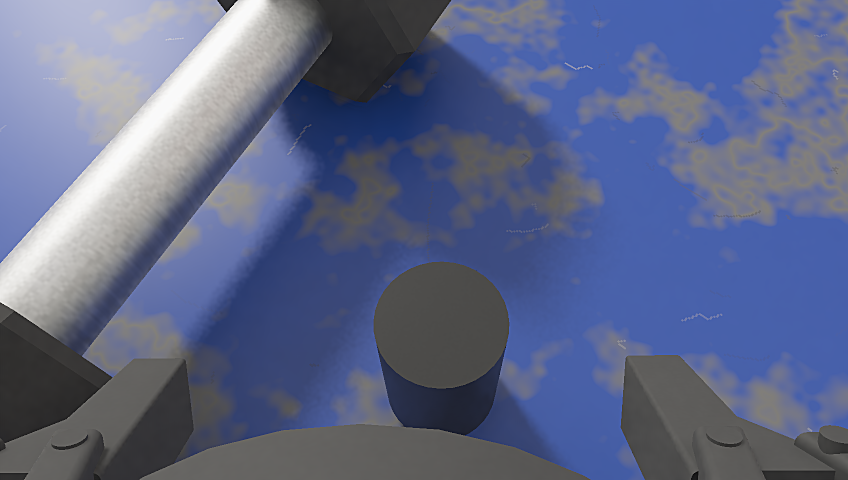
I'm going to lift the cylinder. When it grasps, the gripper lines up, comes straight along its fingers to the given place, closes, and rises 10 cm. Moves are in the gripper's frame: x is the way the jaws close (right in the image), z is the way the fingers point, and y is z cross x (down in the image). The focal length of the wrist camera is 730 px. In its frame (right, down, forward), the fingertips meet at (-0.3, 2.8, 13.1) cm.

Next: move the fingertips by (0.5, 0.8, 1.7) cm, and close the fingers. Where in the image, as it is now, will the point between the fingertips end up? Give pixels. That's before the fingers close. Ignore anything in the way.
(431, 390)

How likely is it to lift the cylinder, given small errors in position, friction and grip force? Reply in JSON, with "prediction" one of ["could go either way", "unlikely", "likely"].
{"prediction": "likely"}

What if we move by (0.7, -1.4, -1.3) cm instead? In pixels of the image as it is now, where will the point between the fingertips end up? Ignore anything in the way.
(443, 356)

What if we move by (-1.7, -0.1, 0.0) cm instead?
(311, 389)
